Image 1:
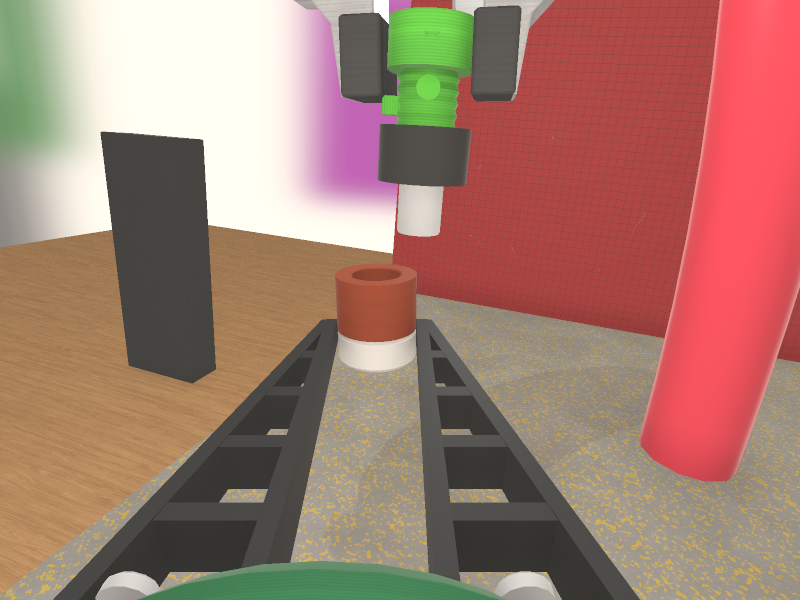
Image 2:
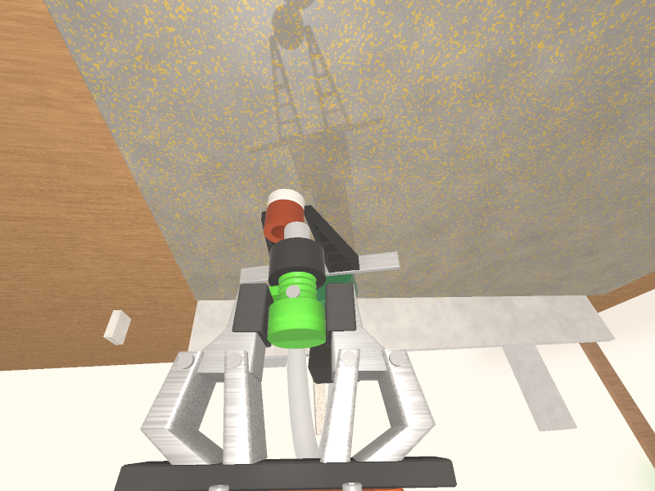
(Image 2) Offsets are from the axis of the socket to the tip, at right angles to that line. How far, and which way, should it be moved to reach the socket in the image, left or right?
6.6 mm left
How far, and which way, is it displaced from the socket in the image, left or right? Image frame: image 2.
6.6 mm right
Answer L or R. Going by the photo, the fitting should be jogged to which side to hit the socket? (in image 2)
L
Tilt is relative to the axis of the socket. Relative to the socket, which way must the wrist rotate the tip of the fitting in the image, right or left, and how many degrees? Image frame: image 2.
Right, 3 degrees
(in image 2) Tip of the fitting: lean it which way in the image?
Right
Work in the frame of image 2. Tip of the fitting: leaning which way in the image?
Left
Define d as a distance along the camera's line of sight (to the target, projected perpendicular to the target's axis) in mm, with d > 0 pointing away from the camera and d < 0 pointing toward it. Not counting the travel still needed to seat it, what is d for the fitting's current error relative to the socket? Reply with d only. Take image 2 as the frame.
-15.6
